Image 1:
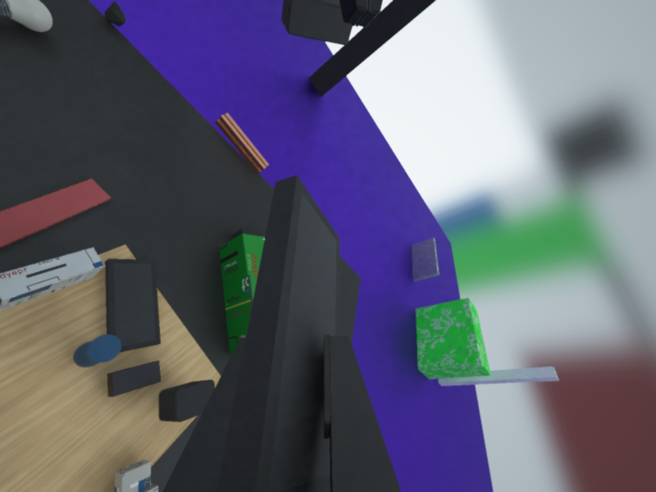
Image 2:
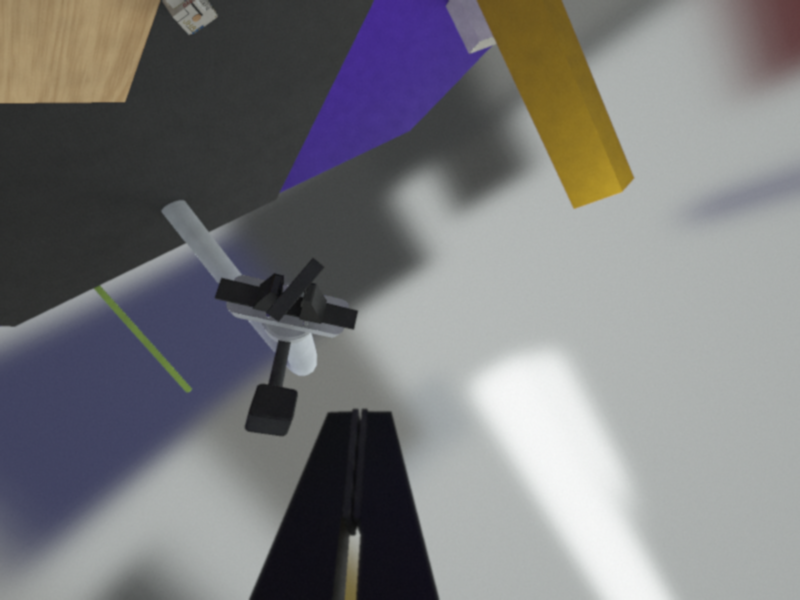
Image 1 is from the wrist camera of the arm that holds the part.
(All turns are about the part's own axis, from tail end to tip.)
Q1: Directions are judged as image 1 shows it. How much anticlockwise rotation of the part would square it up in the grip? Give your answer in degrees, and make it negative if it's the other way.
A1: -25
